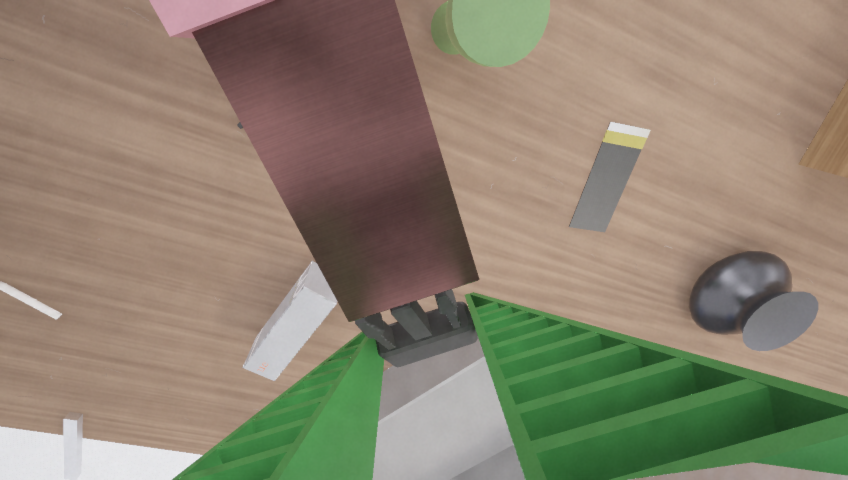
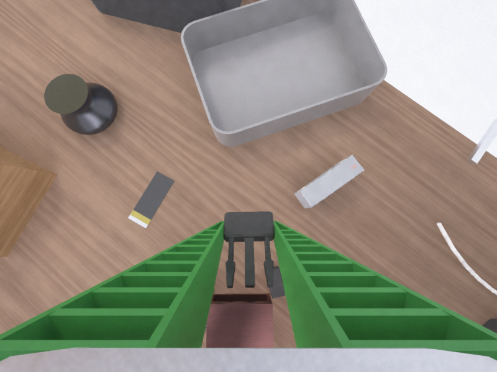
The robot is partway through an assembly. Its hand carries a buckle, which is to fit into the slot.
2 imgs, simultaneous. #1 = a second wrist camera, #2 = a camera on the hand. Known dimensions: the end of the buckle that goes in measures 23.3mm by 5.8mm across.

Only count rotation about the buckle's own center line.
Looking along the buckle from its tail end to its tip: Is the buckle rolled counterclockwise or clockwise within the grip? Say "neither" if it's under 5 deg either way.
neither
